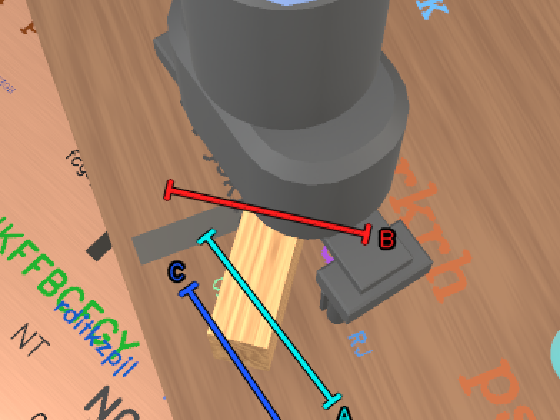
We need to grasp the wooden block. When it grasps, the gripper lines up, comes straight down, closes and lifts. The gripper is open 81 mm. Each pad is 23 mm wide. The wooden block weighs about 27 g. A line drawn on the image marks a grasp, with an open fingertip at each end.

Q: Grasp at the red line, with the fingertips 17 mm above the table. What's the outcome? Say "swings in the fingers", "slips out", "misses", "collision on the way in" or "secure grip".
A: secure grip
